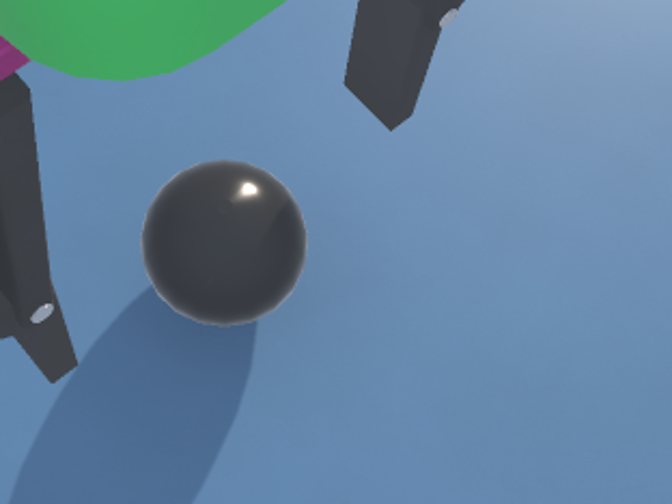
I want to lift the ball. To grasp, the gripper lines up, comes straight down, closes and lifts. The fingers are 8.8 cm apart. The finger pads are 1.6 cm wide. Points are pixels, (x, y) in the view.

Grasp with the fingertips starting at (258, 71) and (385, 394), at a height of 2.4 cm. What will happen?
A finger catches its edge, and pushes it aside.
